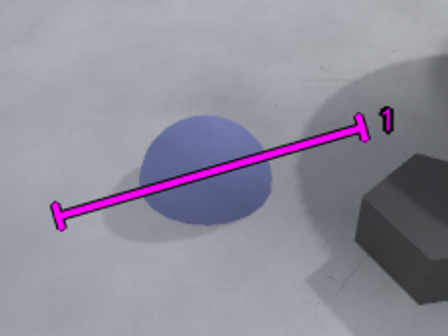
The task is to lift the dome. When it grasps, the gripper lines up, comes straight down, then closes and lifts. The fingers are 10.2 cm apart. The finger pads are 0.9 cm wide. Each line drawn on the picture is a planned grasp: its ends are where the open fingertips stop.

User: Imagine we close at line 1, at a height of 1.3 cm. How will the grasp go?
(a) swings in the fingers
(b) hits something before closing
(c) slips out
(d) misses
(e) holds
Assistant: c
